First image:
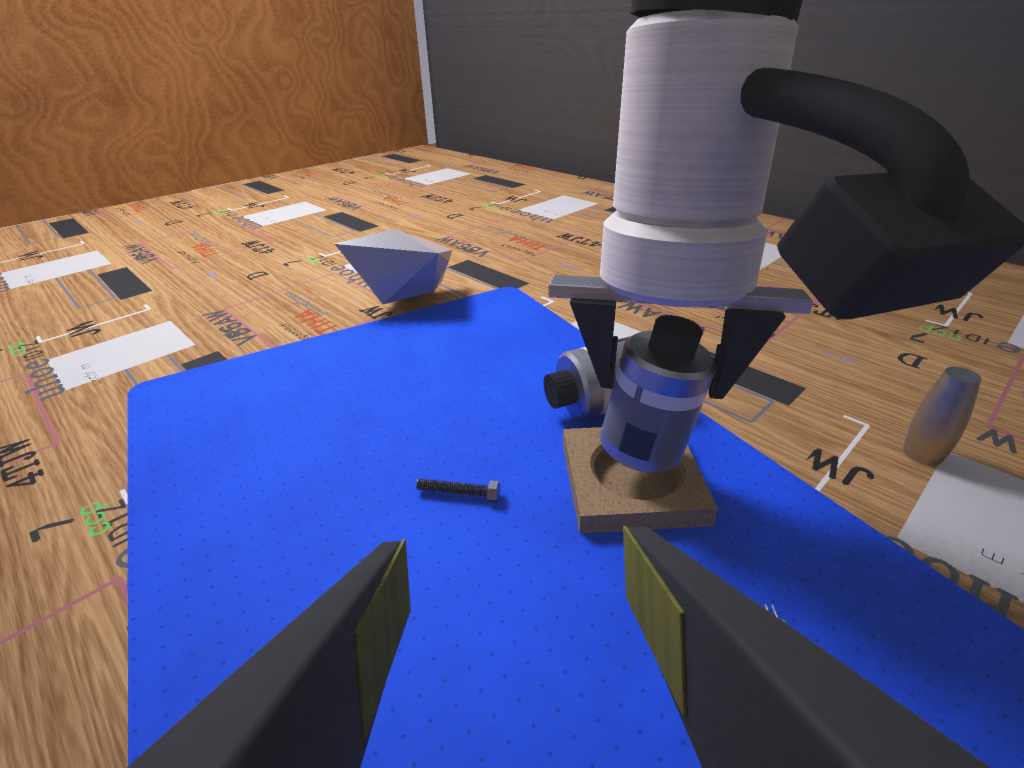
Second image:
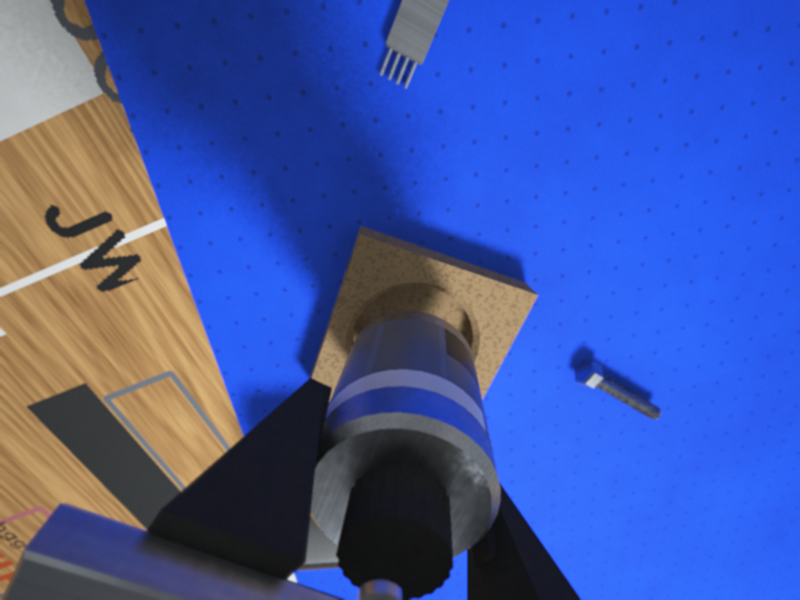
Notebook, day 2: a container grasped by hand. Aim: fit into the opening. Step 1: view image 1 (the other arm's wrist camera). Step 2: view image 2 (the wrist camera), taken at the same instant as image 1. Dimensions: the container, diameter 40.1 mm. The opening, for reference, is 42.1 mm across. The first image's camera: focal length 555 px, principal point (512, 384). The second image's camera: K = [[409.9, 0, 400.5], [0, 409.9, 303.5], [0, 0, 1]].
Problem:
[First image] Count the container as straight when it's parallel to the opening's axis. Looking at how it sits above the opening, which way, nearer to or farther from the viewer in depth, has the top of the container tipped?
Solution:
Away from the viewer
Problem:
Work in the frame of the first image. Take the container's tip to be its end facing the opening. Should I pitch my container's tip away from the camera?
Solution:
Yes.
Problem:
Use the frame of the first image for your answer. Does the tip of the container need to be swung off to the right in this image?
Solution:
Yes.
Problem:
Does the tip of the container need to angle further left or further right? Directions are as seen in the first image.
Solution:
Further right
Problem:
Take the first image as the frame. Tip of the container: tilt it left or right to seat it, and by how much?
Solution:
Right by 8°
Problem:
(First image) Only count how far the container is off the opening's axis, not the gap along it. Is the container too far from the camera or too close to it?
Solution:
Too far from the camera, by 3 mm.
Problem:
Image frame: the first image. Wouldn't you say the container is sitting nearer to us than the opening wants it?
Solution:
No
